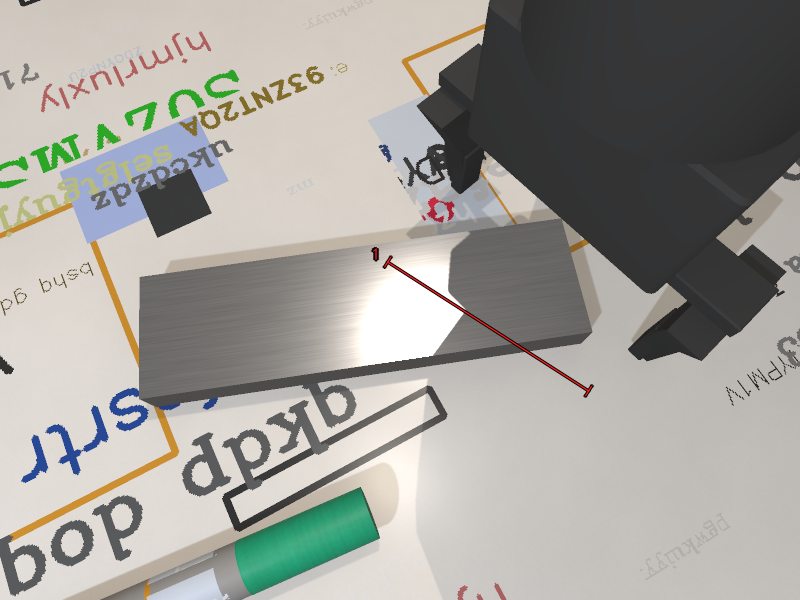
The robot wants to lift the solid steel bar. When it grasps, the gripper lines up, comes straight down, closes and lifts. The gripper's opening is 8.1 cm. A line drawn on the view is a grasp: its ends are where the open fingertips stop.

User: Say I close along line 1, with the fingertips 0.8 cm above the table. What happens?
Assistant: A finger hits the solid steel bar on the way in.
